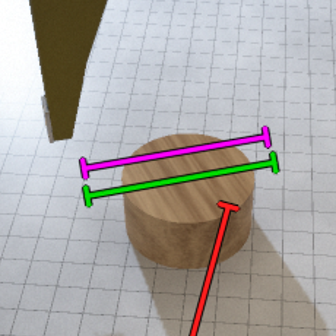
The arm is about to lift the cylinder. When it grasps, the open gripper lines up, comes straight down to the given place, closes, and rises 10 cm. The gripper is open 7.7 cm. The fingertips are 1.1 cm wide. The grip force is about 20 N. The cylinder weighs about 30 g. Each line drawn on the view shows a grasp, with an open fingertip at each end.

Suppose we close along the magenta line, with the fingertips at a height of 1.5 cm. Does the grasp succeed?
No.
